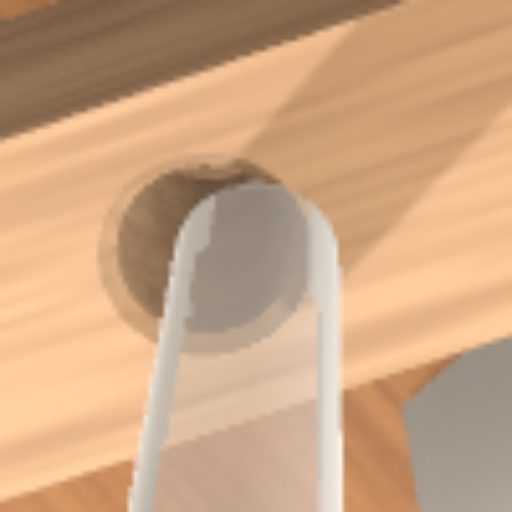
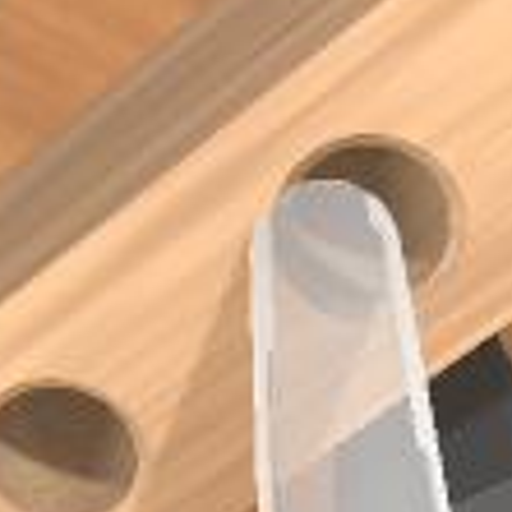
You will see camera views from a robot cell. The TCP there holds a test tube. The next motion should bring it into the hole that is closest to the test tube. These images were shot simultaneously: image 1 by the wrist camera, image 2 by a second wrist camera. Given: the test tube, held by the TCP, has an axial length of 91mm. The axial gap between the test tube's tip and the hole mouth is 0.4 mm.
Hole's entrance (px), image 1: (205, 255)
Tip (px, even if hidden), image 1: (256, 256)
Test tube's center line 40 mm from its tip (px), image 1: (238, 480)
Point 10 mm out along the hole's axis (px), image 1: (204, 302)
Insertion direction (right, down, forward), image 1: [0.01, -0.32, 0.95]
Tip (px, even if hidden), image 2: (325, 248)
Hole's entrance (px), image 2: (369, 231)
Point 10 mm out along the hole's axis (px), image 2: (371, 279)
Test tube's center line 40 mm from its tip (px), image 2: (348, 467)
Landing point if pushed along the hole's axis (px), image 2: (325, 246)
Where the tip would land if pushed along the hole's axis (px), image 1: (256, 254)

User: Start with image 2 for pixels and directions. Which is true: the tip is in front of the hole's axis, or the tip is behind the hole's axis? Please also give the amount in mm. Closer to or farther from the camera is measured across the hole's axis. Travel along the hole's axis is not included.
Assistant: Behind, 1 mm

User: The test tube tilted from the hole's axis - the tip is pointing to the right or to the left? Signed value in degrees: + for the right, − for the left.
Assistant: -2
